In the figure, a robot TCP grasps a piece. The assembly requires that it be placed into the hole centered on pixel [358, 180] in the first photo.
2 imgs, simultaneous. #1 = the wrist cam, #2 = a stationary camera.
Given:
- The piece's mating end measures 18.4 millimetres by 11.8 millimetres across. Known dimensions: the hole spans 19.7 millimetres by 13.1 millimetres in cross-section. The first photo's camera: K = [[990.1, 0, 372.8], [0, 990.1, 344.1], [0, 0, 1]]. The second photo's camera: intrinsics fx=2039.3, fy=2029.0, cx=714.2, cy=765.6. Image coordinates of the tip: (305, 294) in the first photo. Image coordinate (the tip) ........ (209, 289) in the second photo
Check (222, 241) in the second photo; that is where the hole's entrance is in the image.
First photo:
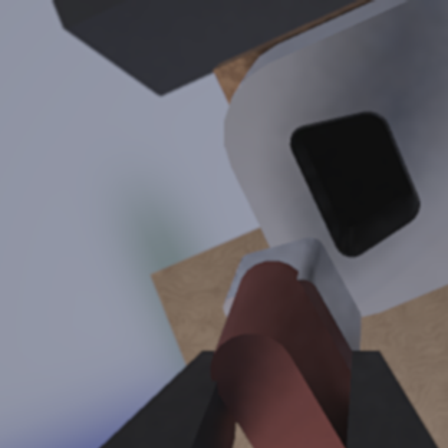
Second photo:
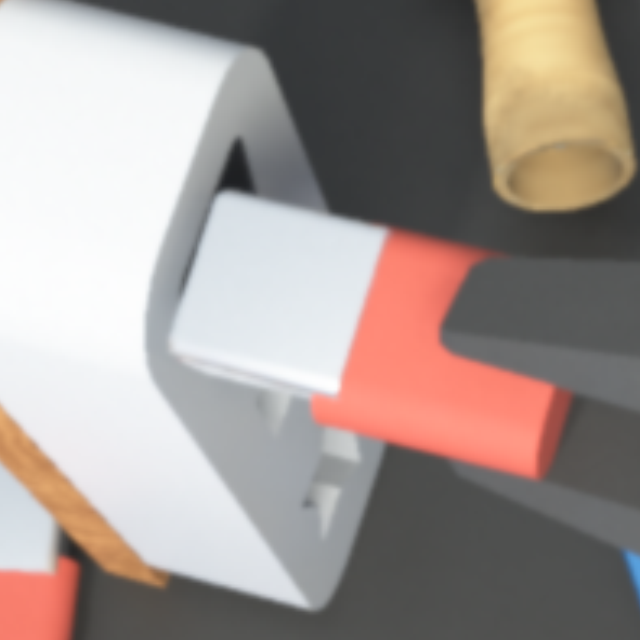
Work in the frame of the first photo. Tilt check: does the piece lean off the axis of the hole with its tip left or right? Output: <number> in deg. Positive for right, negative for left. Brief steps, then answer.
Tip at (305, 294)
30 mm back along its center line: (288, 385)
If it were straight, that would be at (299, 381)
The difference has a component of 10.3 px left
At about 8.72 px/mm, that's 10.3 / 8.72 = 1.2 mm
Its rear end leans asin(1.2 / 30) = 2° that way, so its tip points right
Answer: 2
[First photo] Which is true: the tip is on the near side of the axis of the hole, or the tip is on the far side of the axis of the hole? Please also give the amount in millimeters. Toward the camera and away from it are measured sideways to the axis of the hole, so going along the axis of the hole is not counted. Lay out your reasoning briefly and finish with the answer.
The first photo: tip at (305, 294), hole at (358, 180)
The second photo: tip at (209, 289), hole at (222, 241)
Let g be the gap along the axis, d the offset away from the first photo's camera, and s the offset to the right in the first photo
s ≈ -7.7 mm
In the first photo it looks 15.1 mm out along the axis: 0.23 g + 0.97 d + 0.12 s = 15.1
In the second photo it looks -0.3 mm out along the axis: 0.94 g - 0.24 d + 0.24 s = -0.3
Solving: g = 5.5 mm, d = 15.2 mm
Answer: far side, 15.2 mm
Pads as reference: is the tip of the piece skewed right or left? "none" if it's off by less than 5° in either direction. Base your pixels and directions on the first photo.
none
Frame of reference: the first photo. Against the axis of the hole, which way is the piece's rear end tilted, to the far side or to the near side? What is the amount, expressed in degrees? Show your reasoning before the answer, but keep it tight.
If it were straight, the piece would be seen about 20° from end-on
It's seen about 21° from end-on
Its rear end leans 21 - 20 = 1° to the far side, so its tip points to the near side
Answer: far side, 1°
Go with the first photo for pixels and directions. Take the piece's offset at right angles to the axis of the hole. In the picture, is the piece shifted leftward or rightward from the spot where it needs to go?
It's shifted leftward.
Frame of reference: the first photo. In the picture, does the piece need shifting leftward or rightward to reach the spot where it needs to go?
It needs shifting rightward.
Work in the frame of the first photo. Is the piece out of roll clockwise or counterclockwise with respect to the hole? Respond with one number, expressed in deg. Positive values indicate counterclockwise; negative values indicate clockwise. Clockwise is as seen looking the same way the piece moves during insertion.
4
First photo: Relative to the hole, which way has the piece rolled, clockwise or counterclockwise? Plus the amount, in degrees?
counterclockwise, 4°
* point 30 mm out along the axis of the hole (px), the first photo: (365, 240)
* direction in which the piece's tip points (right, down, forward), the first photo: [0.00, -0.40, 0.92]
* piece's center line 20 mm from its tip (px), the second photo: (392, 334)
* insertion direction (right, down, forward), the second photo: [-0.96, -0.27, 0.06]
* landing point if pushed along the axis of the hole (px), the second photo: (158, 276)
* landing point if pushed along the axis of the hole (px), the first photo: (306, 282)
